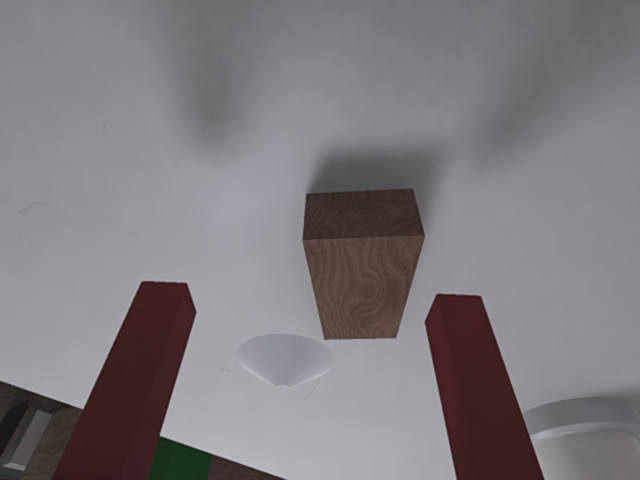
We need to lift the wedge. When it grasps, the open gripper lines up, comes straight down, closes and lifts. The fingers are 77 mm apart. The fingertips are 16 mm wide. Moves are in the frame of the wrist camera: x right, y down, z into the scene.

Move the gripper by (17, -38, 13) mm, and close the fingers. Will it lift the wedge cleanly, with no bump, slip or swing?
No.

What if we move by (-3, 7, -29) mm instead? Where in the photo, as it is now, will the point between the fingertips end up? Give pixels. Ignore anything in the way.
(298, 347)

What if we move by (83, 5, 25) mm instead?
(524, 304)
